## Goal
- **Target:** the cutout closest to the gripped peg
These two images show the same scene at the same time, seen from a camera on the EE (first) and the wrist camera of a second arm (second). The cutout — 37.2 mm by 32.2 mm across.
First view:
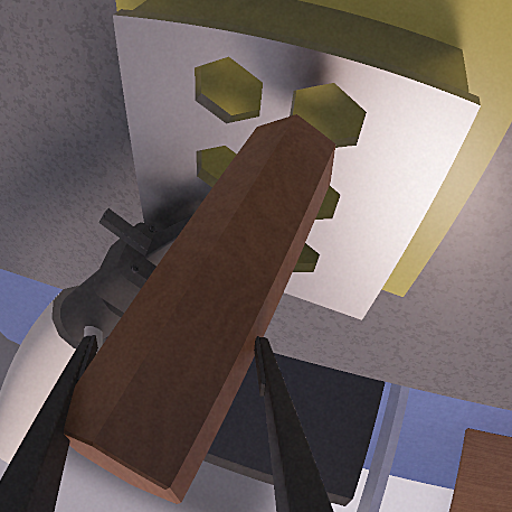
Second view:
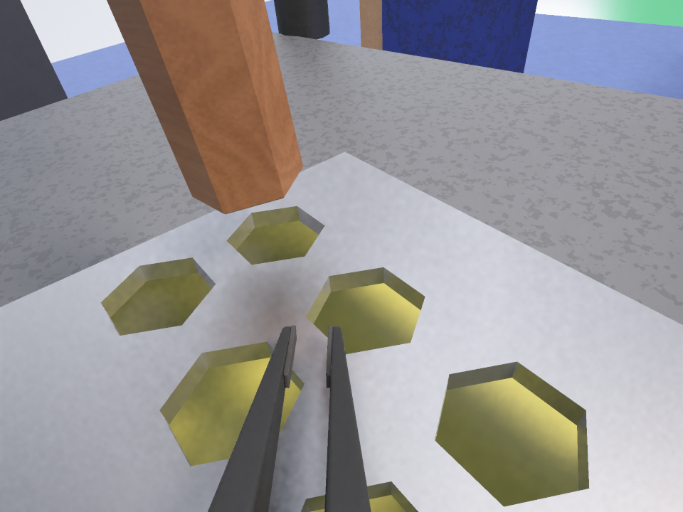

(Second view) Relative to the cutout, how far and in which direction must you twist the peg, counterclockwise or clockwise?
Twist it 6.7° clockwise.

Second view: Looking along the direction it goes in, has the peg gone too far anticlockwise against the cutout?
Yes

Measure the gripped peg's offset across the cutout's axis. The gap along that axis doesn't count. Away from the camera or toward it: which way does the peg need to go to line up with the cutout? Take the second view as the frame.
away

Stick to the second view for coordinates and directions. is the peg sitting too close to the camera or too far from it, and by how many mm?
too close to the camera, 5.5 mm

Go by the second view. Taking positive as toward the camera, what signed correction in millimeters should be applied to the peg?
-5.5 mm

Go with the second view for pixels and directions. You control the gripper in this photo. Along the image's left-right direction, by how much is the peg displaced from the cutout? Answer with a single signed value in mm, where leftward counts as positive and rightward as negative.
+5.2 mm

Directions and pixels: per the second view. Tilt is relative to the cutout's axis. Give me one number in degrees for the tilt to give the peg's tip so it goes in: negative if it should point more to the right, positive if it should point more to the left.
+4.3°

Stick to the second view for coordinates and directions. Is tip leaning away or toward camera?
toward
